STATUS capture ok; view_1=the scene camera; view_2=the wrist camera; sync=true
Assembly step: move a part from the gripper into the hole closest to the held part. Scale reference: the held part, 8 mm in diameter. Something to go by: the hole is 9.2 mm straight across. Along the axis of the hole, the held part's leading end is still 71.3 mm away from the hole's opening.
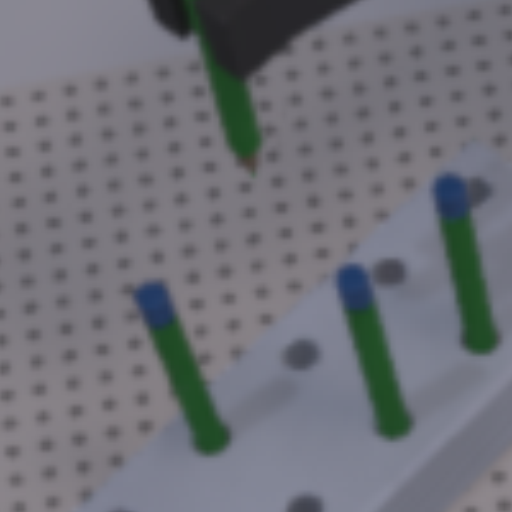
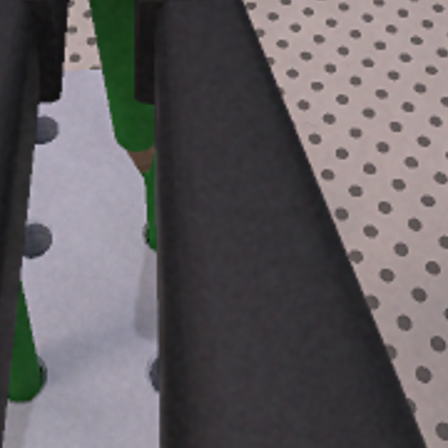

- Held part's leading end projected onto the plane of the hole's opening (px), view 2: (159, 380)
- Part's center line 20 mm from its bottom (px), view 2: (133, 102)
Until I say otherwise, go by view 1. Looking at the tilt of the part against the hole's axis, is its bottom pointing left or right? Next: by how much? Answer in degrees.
2° left
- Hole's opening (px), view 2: (170, 372)
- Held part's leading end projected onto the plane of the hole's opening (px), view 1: (312, 353)
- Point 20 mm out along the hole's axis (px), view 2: (168, 323)
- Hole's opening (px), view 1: (300, 353)
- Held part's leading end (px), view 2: (145, 177)
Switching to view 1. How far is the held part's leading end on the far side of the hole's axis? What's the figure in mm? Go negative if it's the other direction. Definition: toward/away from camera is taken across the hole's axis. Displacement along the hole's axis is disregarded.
-1
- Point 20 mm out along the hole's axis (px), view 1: (285, 307)
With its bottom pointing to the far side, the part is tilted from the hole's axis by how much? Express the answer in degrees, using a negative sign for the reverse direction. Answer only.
+3
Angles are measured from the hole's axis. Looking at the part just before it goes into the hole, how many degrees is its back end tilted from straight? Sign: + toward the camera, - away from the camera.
+3°
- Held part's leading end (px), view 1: (254, 176)
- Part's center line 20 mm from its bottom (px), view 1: (239, 122)
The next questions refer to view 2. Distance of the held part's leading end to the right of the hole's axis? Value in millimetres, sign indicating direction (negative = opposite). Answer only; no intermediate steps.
-2
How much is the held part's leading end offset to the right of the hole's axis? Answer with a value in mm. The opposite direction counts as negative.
-2
